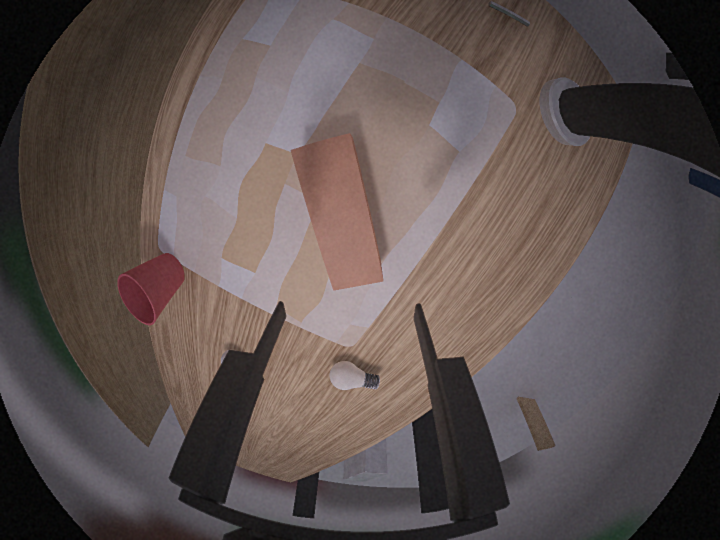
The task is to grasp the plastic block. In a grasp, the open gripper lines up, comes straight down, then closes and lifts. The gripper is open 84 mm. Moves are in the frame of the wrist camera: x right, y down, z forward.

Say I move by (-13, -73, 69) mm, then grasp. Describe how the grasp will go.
It's held firmly, and lifts cleanly.

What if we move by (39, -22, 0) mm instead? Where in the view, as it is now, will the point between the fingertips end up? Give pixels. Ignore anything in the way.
(409, 276)

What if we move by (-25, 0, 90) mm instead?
(328, 295)
